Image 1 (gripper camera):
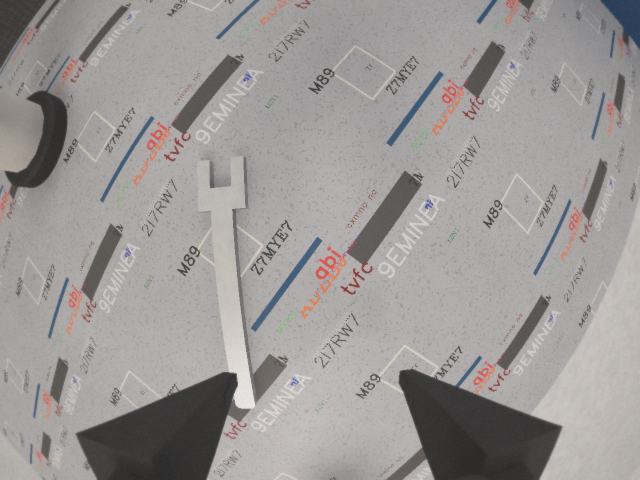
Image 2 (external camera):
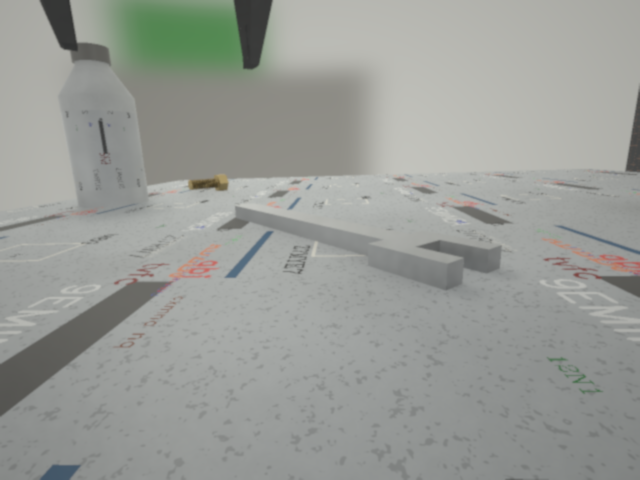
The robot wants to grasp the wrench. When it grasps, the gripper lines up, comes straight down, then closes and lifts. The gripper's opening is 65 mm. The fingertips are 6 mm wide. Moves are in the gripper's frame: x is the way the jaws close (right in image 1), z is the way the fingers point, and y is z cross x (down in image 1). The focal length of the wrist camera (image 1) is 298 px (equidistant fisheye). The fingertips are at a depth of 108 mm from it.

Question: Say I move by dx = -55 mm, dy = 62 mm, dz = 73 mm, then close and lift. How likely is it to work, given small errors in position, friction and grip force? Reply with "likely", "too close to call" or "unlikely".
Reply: too close to call

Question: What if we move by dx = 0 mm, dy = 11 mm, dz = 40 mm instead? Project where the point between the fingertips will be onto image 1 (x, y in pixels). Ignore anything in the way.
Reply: [318, 363]

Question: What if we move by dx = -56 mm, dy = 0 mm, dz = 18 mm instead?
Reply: [200, 357]

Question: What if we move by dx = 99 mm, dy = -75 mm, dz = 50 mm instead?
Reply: [483, 201]

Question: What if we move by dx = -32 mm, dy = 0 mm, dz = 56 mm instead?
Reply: [261, 333]
